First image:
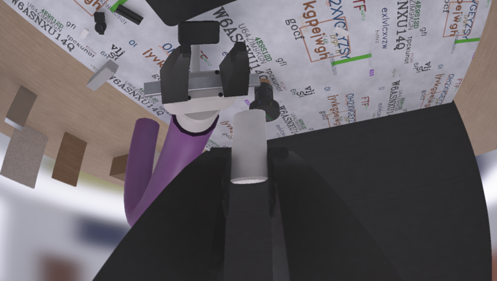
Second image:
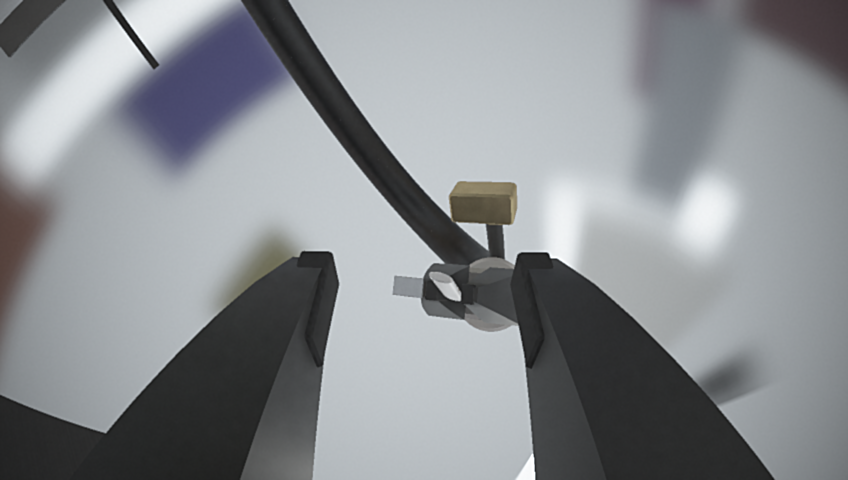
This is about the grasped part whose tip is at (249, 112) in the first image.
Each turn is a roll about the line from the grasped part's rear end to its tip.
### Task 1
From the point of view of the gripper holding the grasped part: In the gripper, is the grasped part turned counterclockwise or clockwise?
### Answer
Counterclockwise
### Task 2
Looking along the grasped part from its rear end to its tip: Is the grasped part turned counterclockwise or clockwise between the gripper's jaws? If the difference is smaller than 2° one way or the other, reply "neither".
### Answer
Counterclockwise
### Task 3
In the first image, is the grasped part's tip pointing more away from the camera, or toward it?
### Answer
Away
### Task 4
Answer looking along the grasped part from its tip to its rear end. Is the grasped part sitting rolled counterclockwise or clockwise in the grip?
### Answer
Clockwise
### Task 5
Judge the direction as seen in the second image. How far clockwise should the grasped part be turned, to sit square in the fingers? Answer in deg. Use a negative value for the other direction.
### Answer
-13
